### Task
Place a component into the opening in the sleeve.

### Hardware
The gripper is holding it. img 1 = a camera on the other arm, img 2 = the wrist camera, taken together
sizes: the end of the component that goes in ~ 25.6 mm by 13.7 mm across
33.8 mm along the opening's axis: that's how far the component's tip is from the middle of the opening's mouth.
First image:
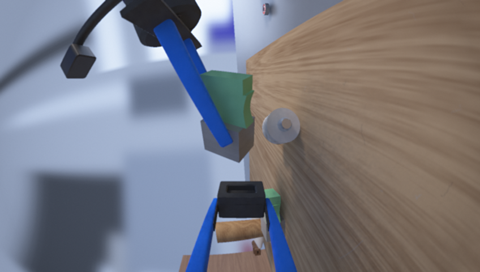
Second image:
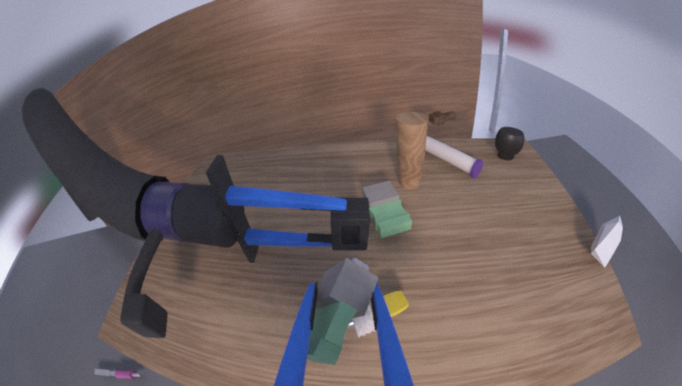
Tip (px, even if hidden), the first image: (229, 153)
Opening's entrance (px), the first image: (241, 188)
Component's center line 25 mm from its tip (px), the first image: (228, 128)
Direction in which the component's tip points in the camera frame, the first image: [0.01, 0.83, 0.56]
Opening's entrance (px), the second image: (350, 236)
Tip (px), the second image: (353, 267)
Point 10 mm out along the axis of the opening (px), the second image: (350, 246)
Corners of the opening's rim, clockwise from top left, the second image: (340, 226), (359, 226), (358, 245), (341, 245)
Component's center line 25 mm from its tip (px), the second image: (339, 298)
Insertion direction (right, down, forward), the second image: [0.00, -0.69, 0.73]
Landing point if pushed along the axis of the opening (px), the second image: (352, 228)
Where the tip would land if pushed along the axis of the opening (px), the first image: (230, 187)
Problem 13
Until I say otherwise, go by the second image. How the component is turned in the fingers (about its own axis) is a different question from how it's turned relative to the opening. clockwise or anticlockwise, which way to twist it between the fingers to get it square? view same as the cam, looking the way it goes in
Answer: anticlockwise
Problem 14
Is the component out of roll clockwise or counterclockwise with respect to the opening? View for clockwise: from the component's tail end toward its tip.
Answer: Clockwise
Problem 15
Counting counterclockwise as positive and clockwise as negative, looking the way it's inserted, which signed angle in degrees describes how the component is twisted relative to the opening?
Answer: -30°
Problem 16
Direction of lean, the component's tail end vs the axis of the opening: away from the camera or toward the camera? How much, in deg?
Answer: 1 deg toward
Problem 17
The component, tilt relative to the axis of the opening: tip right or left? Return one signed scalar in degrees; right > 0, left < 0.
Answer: 21
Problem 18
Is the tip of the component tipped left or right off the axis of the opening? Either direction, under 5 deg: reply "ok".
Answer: Right
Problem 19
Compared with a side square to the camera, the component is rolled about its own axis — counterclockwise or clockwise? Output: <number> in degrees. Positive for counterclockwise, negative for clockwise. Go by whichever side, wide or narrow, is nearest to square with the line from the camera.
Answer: -20
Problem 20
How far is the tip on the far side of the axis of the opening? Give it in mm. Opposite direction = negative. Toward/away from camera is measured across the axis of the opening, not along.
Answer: -9.8
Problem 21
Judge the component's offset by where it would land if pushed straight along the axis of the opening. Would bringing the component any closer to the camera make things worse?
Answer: Yes
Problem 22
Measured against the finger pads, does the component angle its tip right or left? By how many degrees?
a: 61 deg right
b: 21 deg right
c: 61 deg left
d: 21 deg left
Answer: b
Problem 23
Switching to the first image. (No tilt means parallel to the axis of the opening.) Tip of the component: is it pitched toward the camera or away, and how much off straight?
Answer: Away, 21°
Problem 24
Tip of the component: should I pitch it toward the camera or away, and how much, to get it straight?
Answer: Toward, 21°
